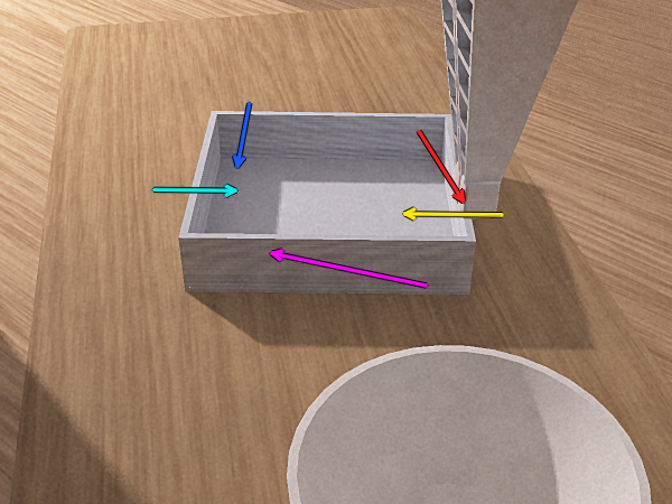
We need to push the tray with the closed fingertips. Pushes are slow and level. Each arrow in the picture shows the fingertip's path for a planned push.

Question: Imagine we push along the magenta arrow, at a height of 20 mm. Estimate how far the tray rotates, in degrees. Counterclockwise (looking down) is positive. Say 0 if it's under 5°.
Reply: -10

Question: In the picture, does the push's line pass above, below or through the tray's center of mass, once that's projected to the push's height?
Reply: Below it

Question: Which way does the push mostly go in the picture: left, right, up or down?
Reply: left
